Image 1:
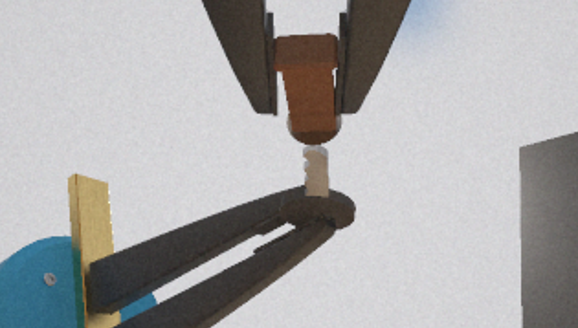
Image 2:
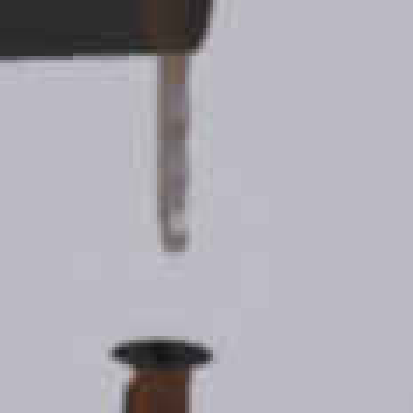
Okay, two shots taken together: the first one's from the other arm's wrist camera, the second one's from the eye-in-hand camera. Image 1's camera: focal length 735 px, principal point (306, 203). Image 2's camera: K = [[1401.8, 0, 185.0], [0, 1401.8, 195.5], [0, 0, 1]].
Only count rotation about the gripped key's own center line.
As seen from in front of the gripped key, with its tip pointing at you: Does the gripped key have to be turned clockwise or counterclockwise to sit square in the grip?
counterclockwise

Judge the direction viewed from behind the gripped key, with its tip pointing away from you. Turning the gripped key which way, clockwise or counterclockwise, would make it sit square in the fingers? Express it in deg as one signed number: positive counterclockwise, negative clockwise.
-16

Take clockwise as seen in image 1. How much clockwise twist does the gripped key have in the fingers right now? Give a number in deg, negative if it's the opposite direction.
16
